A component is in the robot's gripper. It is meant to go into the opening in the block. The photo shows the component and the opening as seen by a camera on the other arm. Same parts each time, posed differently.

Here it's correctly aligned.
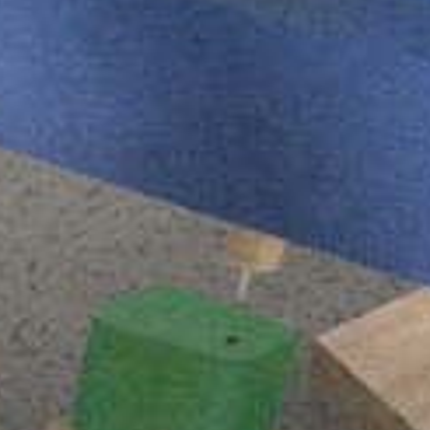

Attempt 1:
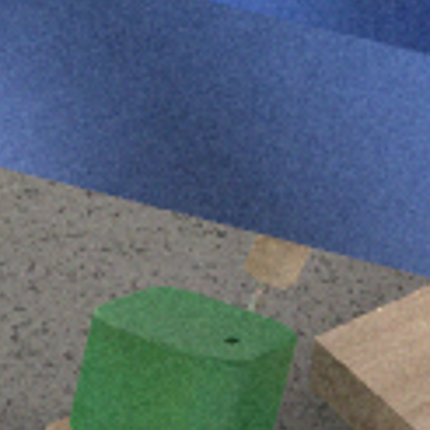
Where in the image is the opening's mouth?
(231, 340)

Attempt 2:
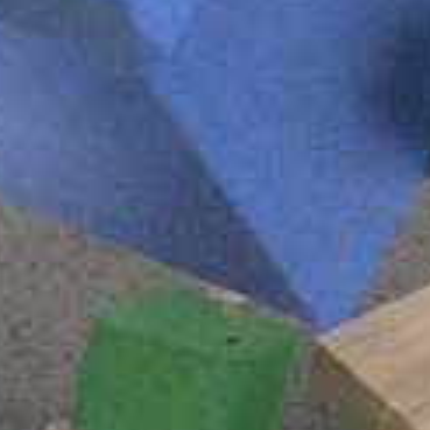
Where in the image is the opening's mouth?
(231, 340)

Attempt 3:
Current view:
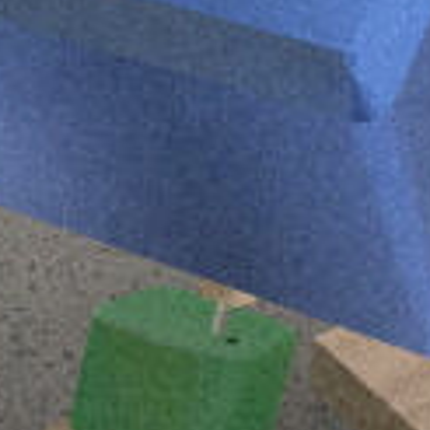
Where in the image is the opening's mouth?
(231, 340)
